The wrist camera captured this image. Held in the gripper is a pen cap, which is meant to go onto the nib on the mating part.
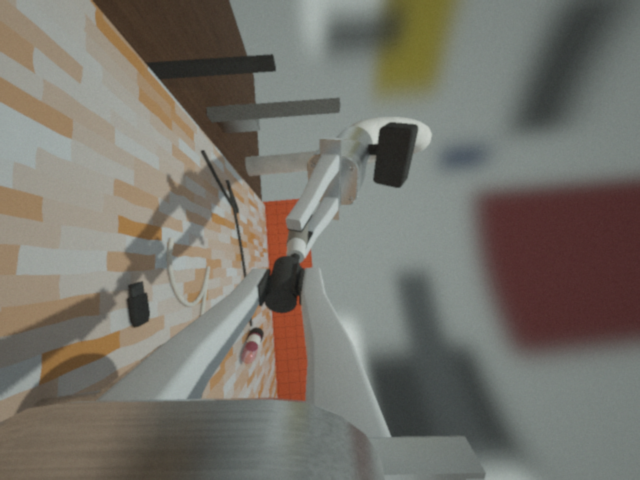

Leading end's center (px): [287, 266]
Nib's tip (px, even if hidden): [294, 265]
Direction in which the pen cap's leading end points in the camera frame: [-0.01, -0.53, 0.85]
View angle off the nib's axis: 42°

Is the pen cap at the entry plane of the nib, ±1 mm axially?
Yes
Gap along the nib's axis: 0.6 mm
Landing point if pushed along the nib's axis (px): [287, 265]
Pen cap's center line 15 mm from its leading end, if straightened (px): [284, 283]
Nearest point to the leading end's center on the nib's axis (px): [294, 266]

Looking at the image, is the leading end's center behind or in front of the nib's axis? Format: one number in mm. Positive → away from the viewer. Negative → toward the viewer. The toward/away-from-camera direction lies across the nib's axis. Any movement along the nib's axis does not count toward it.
0.8

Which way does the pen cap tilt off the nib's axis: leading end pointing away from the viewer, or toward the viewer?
Away

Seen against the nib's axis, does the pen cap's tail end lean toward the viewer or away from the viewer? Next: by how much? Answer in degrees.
Toward, 3°

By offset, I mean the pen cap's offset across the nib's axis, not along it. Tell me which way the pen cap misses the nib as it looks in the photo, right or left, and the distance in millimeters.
Left, 4.3 millimeters

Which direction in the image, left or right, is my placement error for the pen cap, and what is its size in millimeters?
Left, 4.3 mm
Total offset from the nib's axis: 4.4 mm
